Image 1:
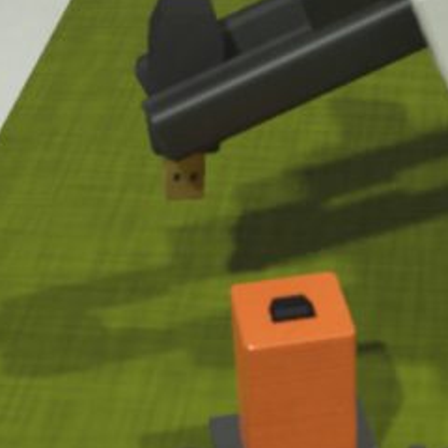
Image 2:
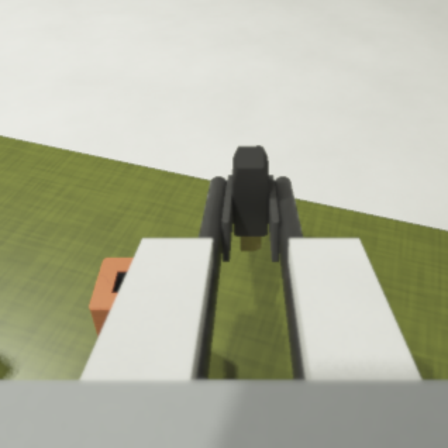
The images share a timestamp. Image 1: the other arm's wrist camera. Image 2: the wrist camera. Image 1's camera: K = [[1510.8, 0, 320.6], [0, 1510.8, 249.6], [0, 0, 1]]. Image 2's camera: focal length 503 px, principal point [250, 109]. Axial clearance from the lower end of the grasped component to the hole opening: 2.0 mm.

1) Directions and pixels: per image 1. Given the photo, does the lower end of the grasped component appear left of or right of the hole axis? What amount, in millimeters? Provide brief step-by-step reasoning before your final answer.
Tip at [182, 191], hole at [291, 308]
Gap along the axis ≈ 2.0 mm
Pushed straight in, it lands at [183, 199]
Its miss has a component of 99.7 px left
Scale that way ≈ 5.06 px/mm
Offset = 99.7 / 5.06 = 19.7 mm
So: left, 19.7 mm
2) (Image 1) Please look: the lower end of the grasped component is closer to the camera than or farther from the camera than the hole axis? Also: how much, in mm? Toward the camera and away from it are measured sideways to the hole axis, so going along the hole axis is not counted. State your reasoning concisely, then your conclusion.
Image 1: tip at [182, 191], hole at [291, 308]
Image 2: tip at [251, 242], hole at [126, 281]
Let g be the gap along the axis, d the offset away from image 1's camera, and s the offset to the right in image 1
s ≈ -19.7 mm
In image 1 it looks 25.3 mm out along the axis: 0.79 g + 0.61 d + 0.03 s = 25.3
In image 2 it looks 44.3 mm across the axis (right is positive): 0.89 d - 0.46 s = 44.3
Solving: g = 2.2 mm, d = 39.6 mm
So: farther, 39.6 mm
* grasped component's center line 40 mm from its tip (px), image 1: [186, 15]
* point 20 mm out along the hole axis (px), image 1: [287, 220]
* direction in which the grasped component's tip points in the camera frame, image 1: [-0.07, 0.82, 0.56]
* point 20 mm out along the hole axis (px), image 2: [117, 240]
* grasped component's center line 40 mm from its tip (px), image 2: [250, 162]
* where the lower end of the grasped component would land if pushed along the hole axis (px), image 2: [251, 246]
